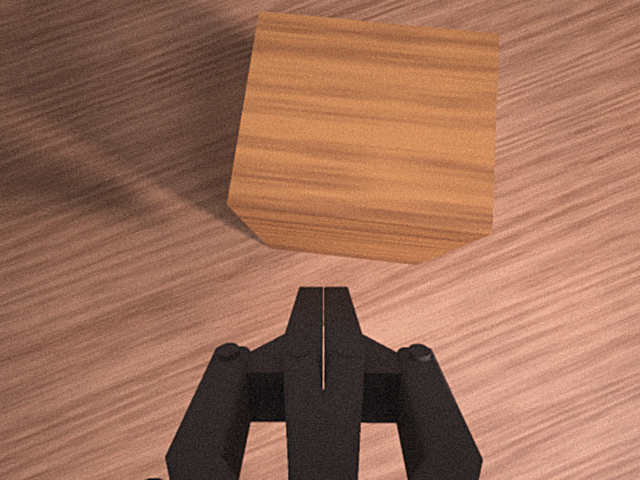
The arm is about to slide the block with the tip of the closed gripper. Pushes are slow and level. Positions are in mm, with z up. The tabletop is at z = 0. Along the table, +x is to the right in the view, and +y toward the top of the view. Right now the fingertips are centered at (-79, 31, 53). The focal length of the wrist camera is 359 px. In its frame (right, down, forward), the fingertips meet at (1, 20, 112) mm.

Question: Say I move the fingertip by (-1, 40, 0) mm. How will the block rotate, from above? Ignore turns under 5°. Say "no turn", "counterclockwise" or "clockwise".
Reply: clockwise

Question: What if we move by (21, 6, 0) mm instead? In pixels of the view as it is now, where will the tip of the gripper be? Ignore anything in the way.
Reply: (391, 287)

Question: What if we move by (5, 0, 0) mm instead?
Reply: (338, 305)

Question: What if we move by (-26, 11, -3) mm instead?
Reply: (242, 271)

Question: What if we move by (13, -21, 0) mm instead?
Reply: (366, 375)
